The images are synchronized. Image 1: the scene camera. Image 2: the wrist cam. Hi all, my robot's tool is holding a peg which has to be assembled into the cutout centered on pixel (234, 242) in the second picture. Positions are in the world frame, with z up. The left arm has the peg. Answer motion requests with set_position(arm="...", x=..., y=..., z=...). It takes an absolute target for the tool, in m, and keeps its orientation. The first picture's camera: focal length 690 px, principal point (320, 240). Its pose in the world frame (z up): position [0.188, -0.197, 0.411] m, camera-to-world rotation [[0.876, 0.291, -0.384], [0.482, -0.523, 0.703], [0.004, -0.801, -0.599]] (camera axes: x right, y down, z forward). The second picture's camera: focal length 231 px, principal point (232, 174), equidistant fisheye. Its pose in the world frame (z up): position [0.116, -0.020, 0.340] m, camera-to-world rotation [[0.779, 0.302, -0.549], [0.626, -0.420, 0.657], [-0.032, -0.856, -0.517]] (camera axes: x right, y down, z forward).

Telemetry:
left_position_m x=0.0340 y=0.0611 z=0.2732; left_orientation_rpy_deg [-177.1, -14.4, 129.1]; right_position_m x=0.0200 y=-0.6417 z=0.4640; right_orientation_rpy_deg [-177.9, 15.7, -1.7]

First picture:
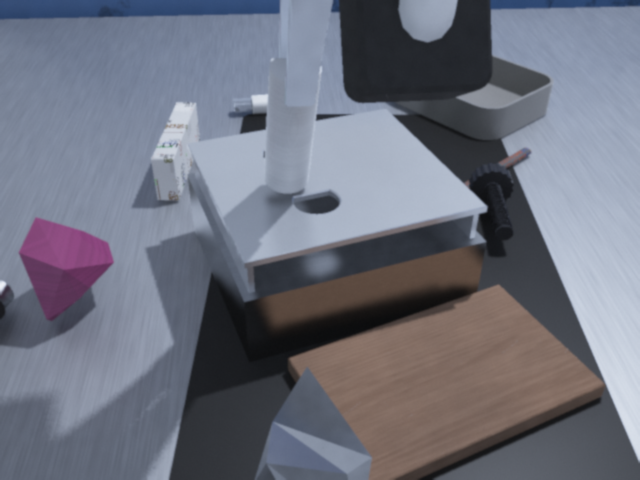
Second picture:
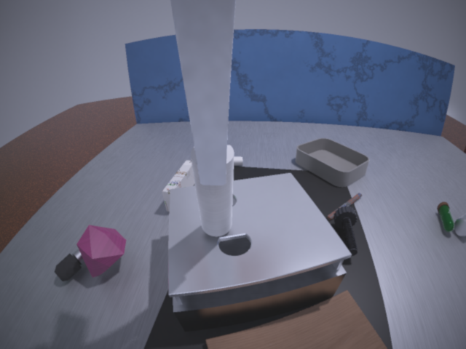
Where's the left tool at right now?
x=0.0340 y=0.0611 z=0.2732
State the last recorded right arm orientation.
[-177.9, 15.7, -1.7]
